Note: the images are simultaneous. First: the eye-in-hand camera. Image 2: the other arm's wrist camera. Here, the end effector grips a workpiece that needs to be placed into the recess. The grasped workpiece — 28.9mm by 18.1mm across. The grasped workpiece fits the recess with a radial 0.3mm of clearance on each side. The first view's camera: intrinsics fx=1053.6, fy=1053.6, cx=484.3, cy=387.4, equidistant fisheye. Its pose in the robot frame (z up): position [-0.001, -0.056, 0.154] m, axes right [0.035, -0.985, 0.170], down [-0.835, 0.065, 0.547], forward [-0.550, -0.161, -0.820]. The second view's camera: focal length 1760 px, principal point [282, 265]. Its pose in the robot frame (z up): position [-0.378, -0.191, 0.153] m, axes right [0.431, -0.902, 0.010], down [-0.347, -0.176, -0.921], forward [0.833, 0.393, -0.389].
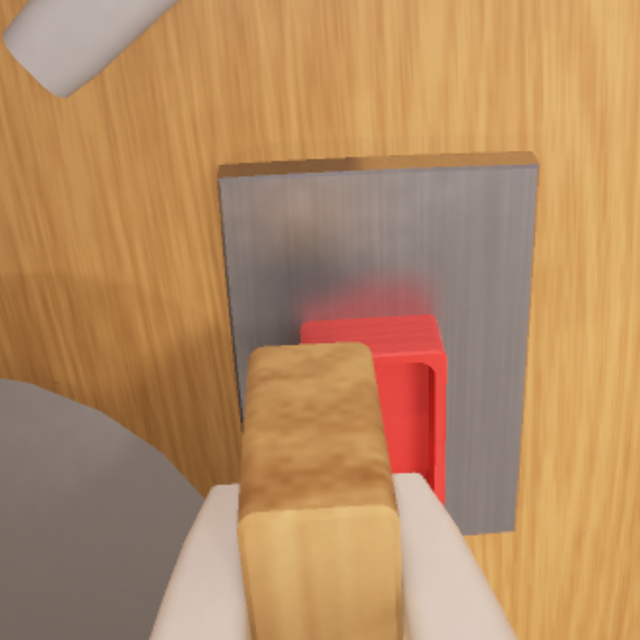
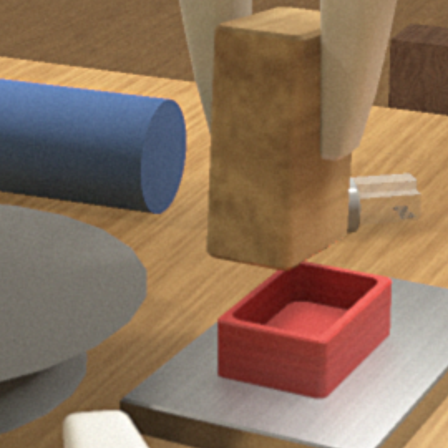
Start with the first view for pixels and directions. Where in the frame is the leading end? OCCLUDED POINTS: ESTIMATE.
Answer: [314, 428]
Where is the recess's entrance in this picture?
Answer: [376, 443]
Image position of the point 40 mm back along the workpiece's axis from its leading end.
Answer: [323, 594]
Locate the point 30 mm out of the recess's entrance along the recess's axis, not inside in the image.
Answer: [396, 571]
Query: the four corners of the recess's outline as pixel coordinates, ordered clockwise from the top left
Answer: [313, 369], [435, 361], [434, 509], [323, 518]
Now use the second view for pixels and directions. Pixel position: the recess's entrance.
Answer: [306, 297]
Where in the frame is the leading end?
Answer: [277, 246]
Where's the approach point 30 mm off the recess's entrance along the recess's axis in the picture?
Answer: [309, 147]
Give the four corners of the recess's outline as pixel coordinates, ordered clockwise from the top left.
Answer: [226, 317], [295, 262], [382, 279], [319, 337]
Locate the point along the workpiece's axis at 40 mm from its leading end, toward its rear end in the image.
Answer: [288, 41]
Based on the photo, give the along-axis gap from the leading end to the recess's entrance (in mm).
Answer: 6 mm
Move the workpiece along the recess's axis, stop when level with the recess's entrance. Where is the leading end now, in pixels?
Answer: [277, 274]
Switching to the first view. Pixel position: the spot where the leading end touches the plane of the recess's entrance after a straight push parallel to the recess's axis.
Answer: [312, 407]
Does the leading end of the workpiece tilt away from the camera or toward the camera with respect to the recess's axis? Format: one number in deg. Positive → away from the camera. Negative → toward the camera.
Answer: 6
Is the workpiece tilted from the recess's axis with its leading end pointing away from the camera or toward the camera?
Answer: Away
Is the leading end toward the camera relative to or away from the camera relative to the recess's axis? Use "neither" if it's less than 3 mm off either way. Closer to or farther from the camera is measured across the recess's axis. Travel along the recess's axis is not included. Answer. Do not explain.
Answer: Toward
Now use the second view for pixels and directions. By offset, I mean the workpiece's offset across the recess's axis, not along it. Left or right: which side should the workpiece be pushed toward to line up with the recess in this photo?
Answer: right
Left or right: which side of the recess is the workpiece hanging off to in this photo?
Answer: left
